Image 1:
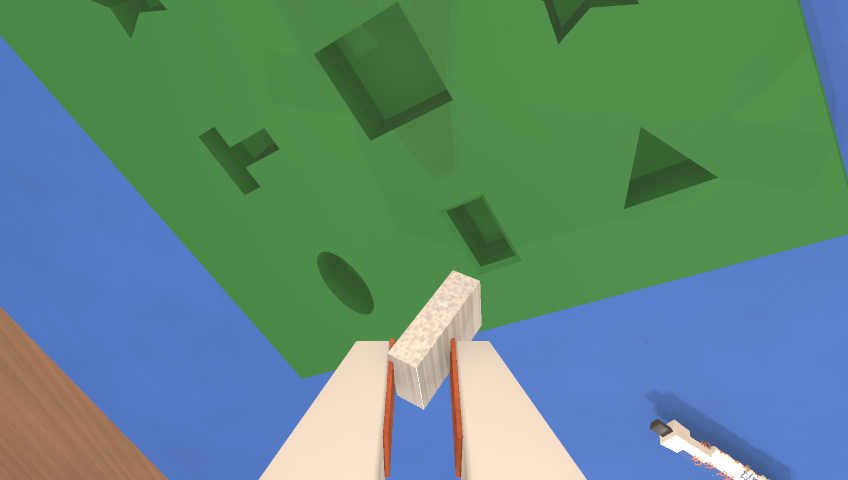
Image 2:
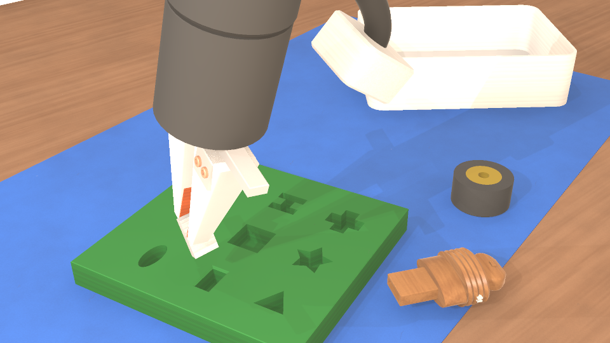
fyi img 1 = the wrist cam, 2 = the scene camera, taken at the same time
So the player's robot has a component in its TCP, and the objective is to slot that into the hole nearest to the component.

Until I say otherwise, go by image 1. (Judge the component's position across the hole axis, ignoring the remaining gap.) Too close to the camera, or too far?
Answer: Too far.
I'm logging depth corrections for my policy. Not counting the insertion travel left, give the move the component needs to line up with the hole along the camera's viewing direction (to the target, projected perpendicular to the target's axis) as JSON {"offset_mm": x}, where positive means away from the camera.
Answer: {"offset_mm": -2}
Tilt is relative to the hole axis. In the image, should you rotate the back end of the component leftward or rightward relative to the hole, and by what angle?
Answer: Rightward, 17°
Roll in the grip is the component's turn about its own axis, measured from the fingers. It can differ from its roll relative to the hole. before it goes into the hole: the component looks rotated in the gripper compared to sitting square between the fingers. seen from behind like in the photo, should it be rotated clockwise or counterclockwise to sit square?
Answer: clockwise
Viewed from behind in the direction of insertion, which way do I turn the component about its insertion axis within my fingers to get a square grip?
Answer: Clockwise
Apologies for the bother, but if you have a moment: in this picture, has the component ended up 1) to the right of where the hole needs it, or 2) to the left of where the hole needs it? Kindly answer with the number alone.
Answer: 1
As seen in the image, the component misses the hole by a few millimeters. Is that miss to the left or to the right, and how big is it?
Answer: To the right, 1 mm
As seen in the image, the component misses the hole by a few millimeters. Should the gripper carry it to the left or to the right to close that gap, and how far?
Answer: To the left, 1 mm
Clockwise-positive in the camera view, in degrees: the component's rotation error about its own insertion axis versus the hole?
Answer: 30°
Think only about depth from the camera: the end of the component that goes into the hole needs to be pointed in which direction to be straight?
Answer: Away from the camera
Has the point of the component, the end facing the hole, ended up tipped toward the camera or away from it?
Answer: Toward the camera
